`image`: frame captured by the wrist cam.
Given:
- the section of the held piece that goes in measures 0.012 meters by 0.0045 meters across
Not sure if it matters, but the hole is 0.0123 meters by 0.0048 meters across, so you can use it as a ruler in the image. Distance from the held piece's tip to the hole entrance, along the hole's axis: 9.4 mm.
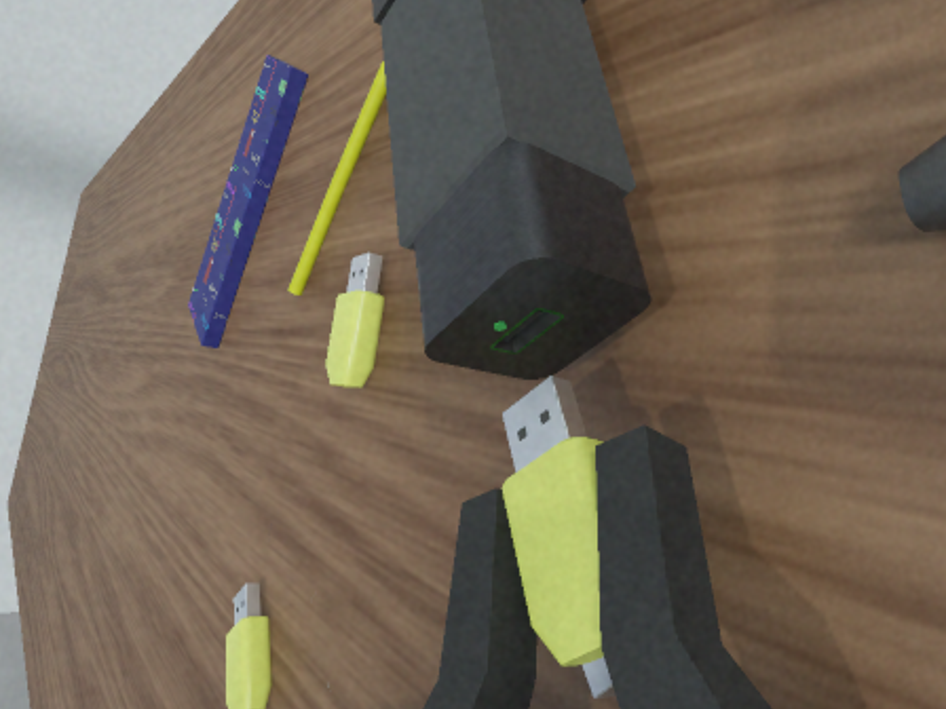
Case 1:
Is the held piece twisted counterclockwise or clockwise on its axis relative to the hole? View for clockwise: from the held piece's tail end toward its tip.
Clockwise
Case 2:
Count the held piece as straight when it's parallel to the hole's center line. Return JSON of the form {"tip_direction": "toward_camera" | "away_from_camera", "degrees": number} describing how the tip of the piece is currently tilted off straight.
{"tip_direction": "away_from_camera", "degrees": 4.6}
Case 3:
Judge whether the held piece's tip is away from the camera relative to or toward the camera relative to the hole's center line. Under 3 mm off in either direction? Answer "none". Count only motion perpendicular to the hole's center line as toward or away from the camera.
Away
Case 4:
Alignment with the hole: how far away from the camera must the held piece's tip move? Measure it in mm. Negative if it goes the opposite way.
-4.6
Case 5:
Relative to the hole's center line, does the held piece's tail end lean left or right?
Right
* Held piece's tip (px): (535, 396)
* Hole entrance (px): (526, 332)
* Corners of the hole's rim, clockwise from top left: (492, 347), (538, 309), (562, 316), (515, 352)
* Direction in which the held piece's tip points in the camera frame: [-0.25, -0.81, 0.53]
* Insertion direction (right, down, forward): [-0.18, -0.86, 0.47]
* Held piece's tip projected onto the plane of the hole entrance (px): (526, 345)
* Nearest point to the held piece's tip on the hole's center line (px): (535, 384)
